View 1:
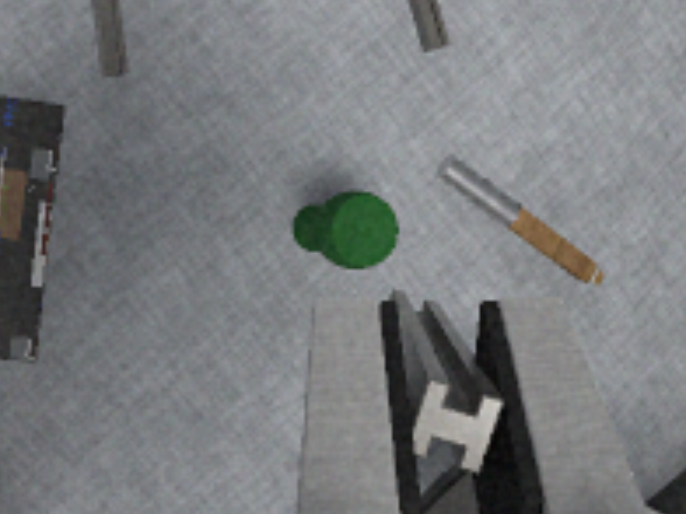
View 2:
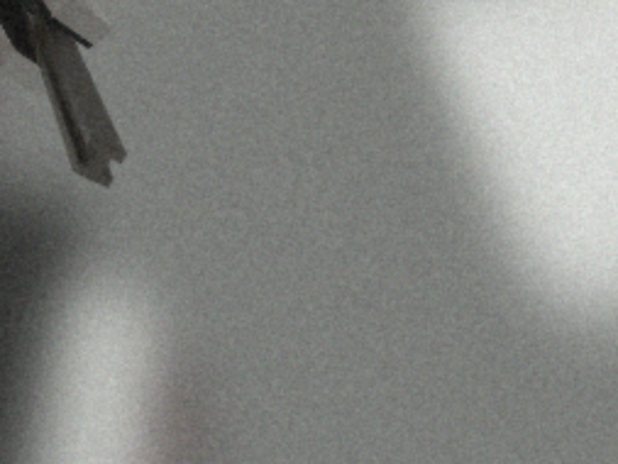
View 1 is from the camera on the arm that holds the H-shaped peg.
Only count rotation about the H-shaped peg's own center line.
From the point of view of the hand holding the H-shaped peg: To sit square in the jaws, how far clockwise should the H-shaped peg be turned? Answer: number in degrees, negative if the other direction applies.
-17.4
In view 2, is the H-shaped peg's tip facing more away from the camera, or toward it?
Toward
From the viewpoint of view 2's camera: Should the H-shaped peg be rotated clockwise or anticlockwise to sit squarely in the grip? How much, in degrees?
Clockwise, 17.4°
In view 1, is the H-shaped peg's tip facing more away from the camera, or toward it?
Away
